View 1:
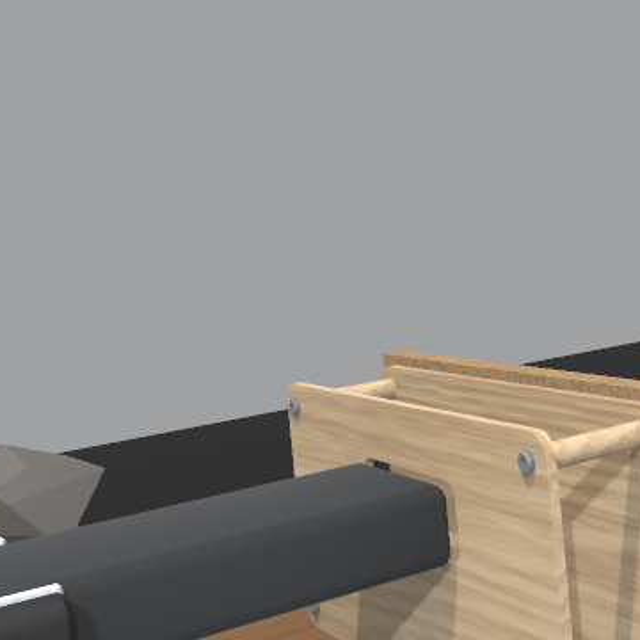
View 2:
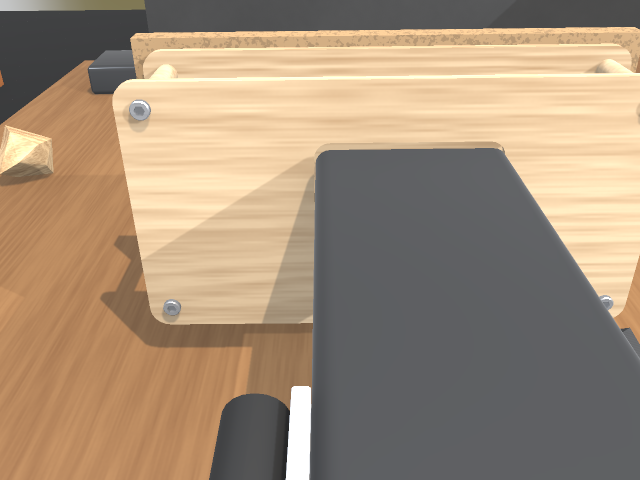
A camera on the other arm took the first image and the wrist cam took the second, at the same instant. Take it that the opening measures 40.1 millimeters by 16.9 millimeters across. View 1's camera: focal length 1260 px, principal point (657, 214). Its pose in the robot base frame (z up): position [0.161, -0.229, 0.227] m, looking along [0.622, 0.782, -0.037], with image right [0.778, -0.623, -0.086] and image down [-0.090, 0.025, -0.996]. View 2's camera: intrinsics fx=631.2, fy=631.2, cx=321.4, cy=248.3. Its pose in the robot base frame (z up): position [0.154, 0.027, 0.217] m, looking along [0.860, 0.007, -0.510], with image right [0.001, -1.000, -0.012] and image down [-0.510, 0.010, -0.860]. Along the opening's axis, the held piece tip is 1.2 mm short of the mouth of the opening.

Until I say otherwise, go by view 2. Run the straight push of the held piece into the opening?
Yes. It's lined up and straight, so slide it straight in.
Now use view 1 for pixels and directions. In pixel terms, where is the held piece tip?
(404, 510)
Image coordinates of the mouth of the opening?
(409, 508)
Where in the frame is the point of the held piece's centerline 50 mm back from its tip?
(156, 575)
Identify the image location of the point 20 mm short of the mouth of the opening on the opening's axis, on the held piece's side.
(318, 532)
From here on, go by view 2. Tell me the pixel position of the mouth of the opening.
(408, 179)
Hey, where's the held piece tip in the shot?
(408, 182)
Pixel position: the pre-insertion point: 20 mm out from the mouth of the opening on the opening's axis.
(420, 224)
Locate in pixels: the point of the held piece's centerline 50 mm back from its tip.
(450, 328)
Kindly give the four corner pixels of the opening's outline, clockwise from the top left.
(313, 143), (507, 141), (496, 214), (315, 215)
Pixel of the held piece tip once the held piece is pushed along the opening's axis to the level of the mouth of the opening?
(408, 180)
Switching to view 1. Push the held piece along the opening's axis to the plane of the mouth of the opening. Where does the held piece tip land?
(409, 509)
